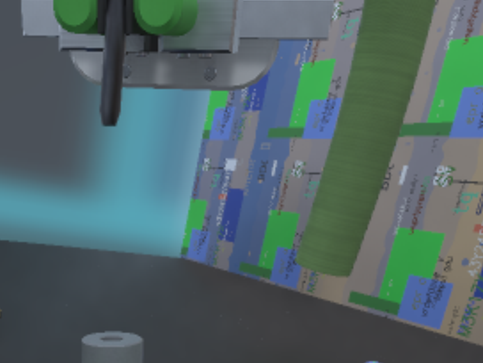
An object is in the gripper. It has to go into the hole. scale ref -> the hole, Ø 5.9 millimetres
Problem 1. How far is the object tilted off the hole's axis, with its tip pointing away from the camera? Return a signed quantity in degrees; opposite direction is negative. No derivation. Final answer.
1
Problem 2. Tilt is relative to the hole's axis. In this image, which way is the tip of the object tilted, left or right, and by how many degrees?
Left, 5 degrees
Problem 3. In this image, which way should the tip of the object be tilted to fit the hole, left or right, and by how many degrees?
Right, 5 degrees
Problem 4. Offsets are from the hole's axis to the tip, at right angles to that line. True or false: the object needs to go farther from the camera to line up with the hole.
False
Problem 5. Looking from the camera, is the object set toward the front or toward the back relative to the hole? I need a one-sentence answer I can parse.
It is set toward the back.
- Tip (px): (108, 125)
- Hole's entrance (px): (111, 338)
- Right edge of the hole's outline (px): (123, 338)
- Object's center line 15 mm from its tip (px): (113, 61)
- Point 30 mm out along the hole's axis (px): (110, 221)
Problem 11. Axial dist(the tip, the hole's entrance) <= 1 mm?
No
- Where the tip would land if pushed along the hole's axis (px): (110, 333)
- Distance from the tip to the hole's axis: 6 mm
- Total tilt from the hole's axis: 5 deg
